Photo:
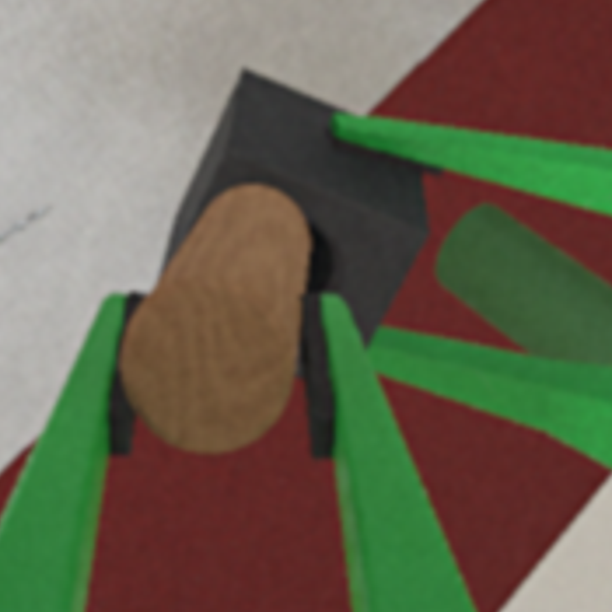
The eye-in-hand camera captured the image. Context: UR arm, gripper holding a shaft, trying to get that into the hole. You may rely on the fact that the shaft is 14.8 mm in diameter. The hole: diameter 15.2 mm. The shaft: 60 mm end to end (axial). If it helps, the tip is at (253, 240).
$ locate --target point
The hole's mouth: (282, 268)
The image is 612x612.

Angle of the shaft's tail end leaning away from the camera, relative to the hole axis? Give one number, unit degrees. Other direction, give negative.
-21

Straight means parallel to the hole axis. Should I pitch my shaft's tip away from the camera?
No.

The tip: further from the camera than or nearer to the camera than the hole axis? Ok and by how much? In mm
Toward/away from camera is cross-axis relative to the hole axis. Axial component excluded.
12.5 mm nearer

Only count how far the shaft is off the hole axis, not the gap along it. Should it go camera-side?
No.

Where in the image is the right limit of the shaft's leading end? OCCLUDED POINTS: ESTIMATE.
(302, 247)

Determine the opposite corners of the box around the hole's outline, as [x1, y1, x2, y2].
[230, 222, 334, 312]

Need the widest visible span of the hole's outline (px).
103

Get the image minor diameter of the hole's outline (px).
90

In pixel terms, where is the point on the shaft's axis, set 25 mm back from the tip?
(238, 279)

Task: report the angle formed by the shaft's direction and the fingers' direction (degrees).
18

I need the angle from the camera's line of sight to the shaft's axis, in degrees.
11

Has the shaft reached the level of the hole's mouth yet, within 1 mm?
no

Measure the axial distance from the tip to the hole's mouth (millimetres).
14.0

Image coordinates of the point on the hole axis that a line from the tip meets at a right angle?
(277, 325)

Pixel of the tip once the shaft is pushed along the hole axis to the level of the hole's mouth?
(260, 188)
